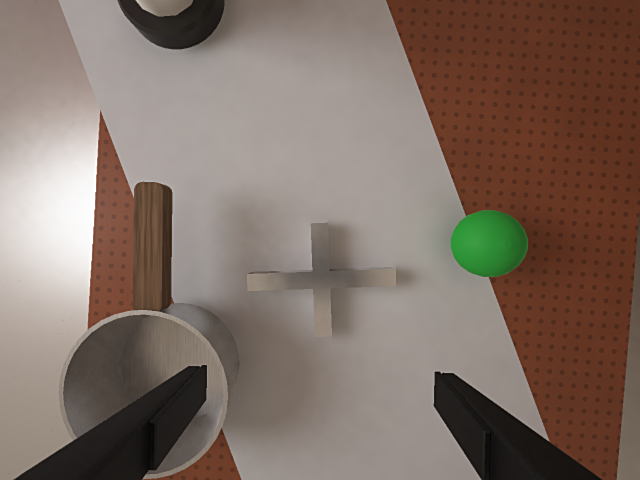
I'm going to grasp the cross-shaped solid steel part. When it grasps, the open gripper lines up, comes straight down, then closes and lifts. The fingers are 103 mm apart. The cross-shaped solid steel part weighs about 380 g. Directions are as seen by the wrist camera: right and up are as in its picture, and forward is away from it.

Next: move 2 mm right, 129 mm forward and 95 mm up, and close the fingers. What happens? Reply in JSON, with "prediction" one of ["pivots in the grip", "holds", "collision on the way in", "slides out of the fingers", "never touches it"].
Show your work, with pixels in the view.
Open fingertips: (265, 206) and (380, 208)
Their height above the table: 9 mm
Way in: clear.
Between the pads: nothing. They close 6 mm to the side of it.
Answer: {"prediction": "never touches it"}

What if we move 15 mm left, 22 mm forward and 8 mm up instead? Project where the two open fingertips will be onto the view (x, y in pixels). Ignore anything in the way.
(195, 346) and (388, 351)

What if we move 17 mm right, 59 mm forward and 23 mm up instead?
(267, 303) and (424, 307)
